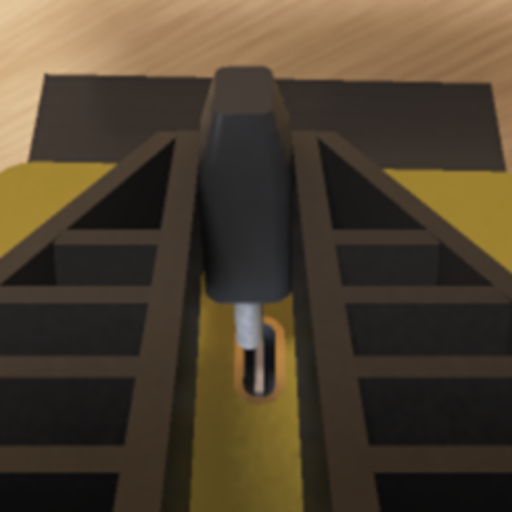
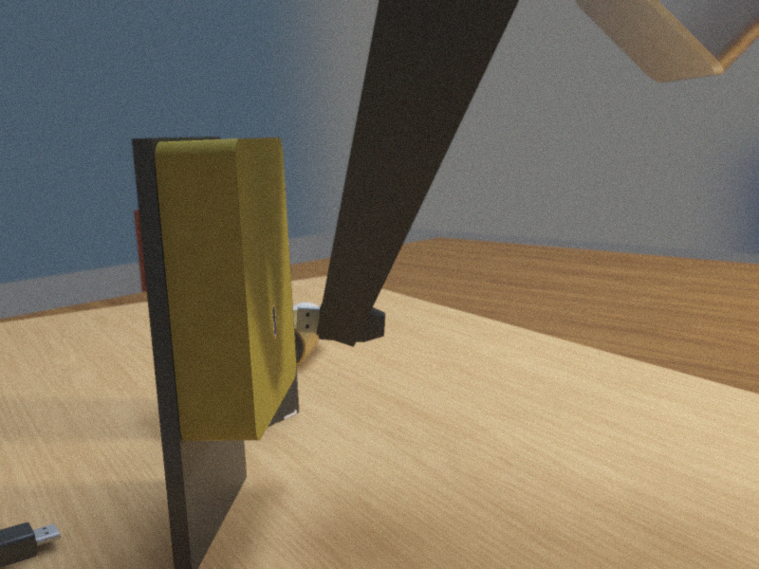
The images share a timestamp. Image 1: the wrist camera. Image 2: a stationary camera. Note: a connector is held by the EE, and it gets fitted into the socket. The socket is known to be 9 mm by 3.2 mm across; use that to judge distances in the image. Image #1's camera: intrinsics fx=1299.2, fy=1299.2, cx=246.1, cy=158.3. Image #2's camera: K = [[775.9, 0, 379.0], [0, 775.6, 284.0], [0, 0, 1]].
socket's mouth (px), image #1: [259, 359]
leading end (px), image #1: [249, 317]
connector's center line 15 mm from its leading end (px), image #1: [246, 197]
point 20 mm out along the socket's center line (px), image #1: [264, 222]
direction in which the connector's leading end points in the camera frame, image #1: [0.02, 0.77, 0.63]
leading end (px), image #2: [297, 318]
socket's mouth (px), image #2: [274, 320]
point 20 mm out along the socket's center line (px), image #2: [340, 319]
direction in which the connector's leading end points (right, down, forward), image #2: [-1.00, -0.06, 0.02]
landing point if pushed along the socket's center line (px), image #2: [275, 319]
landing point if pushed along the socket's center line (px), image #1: [248, 361]

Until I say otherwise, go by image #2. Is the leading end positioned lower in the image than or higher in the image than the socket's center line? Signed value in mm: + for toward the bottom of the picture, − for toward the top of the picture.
-0.5

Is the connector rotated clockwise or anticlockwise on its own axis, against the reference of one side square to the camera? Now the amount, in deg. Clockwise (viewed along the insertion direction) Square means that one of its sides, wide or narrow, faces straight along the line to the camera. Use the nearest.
15.2° anticlockwise

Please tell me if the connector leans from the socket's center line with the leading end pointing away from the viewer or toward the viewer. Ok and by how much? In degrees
3.3° toward

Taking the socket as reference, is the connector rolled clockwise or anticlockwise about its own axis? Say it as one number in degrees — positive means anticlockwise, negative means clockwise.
1.0

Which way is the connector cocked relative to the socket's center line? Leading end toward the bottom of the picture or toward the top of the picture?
up

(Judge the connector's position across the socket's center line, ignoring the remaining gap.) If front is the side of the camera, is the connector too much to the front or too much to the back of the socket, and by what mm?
Too much to the back, 1.0 mm.
